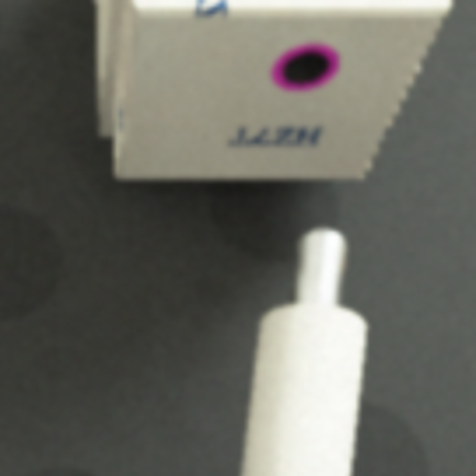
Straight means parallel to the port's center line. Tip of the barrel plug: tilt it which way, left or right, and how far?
10° to the left
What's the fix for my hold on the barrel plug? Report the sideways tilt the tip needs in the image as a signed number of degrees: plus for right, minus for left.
-10°
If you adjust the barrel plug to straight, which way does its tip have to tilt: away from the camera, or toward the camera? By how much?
Away from the camera, 3 degrees
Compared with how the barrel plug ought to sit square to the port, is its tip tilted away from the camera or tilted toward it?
Toward it
